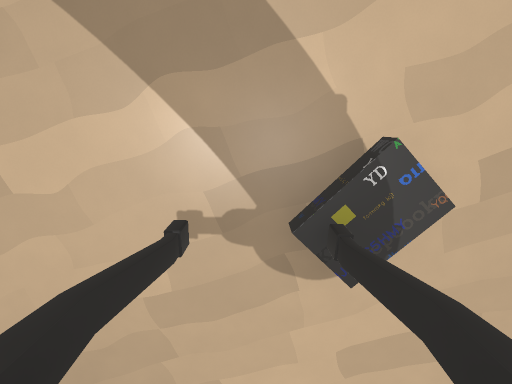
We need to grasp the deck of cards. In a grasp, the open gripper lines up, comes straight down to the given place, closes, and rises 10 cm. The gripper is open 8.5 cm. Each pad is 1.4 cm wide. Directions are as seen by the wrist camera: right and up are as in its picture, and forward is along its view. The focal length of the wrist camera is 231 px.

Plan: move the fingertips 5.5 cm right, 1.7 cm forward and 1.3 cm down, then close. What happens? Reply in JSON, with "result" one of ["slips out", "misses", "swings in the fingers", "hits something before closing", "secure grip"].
{"result": "slips out"}
